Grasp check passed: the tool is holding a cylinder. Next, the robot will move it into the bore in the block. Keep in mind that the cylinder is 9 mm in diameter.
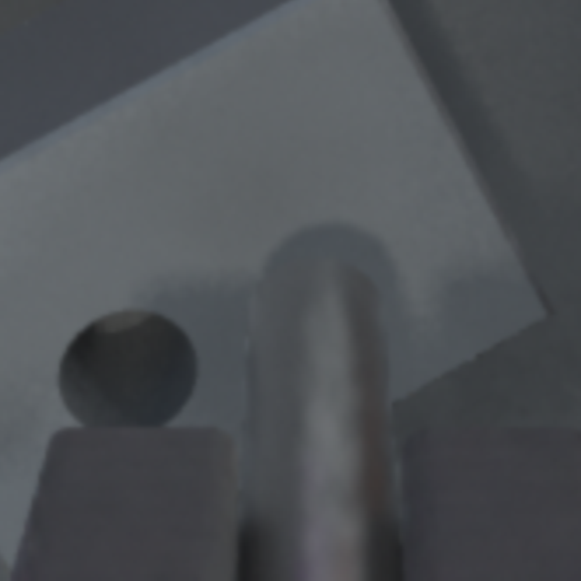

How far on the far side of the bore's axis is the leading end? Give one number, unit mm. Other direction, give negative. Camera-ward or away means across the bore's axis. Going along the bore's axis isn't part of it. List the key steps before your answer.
Leading end at (316, 319), bore at (128, 374)
Gap along the axis ≈ 8.3 mm
Pushed straight in, it lands at (293, 255)
Its miss has a component of 64.7 px closer to the camera
Scale that way ≈ 13.26 px/mm
Offset = 64.7 / 13.26 = 4.9 mm
Final answer: -4.9
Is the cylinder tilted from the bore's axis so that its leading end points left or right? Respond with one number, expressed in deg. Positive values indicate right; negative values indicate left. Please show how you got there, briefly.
Leading end at (316, 319)
20 mm back along its center line: (319, 522)
If it were straight, that would be at (383, 507)
The difference has a component of 66.2 px left
At about 18.06 px/mm, that's 66.2 / 18.06 = 3.7 mm
Its back end leans asin(3.7 / 20) = 11° that way, so its leading end points right
Final answer: 11
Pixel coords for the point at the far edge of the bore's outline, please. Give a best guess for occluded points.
(145, 433)
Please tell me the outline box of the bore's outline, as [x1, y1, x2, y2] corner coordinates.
[58, 309, 197, 437]
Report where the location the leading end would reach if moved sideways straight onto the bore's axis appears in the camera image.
(141, 444)
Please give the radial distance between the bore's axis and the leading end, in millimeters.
13.7 mm
